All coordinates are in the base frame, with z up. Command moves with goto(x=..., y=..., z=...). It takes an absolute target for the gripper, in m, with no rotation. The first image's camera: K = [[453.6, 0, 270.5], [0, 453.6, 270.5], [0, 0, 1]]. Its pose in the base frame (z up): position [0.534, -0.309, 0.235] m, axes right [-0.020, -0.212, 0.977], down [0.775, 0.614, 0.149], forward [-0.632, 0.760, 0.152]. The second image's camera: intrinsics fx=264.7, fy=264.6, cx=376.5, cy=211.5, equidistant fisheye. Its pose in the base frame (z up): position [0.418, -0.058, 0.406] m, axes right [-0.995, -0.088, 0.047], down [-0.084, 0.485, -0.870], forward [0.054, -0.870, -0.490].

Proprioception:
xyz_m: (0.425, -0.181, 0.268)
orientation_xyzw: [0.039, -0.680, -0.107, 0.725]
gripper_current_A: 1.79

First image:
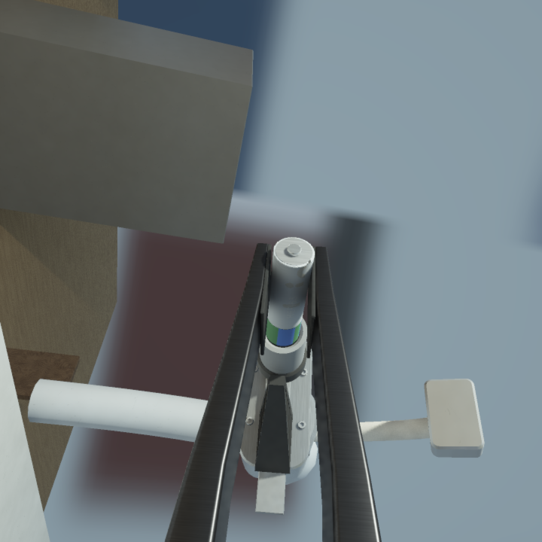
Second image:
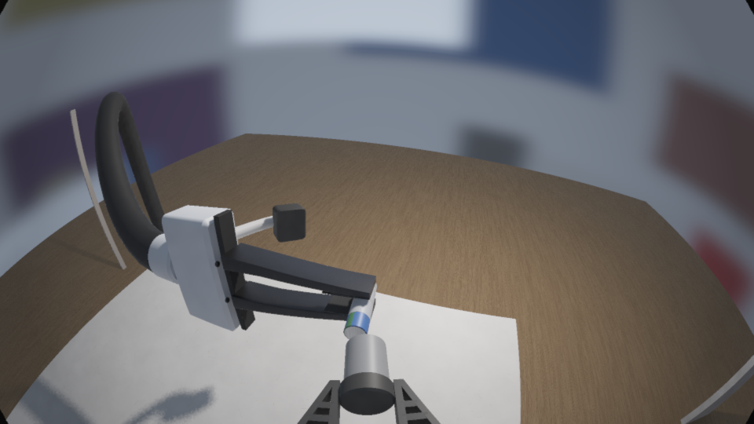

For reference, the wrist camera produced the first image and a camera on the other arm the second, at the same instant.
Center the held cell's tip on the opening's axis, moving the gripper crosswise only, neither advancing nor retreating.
goto(x=0.419, y=-0.182, z=0.268)
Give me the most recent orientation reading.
[0.039, -0.680, -0.107, 0.725]
